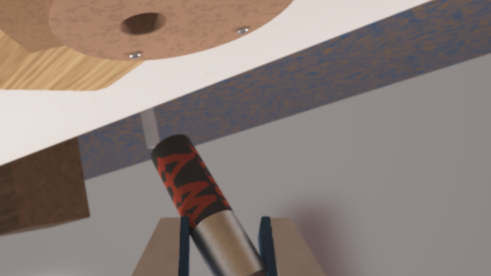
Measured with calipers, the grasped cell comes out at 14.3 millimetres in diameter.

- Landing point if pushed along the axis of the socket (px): [145, 28]
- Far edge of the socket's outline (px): [146, 34]
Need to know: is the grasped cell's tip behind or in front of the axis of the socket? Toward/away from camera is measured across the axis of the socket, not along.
Behind
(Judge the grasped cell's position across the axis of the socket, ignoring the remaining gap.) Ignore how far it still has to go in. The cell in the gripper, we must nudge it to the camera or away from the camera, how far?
To the camera, 3.4 mm.
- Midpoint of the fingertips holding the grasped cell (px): [224, 226]
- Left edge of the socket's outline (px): [120, 29]
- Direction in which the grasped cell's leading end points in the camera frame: [-0.44, -0.68, 0.58]
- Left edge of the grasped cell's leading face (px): [150, 157]
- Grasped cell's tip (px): [170, 148]
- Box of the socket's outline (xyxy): [120, 13, 167, 34]
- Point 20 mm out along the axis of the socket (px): [155, 79]
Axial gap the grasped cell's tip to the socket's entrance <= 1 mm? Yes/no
No
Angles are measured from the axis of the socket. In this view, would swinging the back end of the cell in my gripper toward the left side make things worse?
No
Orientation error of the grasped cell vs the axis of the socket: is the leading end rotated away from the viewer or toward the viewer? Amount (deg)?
Away, 26°
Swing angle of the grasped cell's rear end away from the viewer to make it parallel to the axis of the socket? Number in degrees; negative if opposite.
26
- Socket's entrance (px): [144, 24]
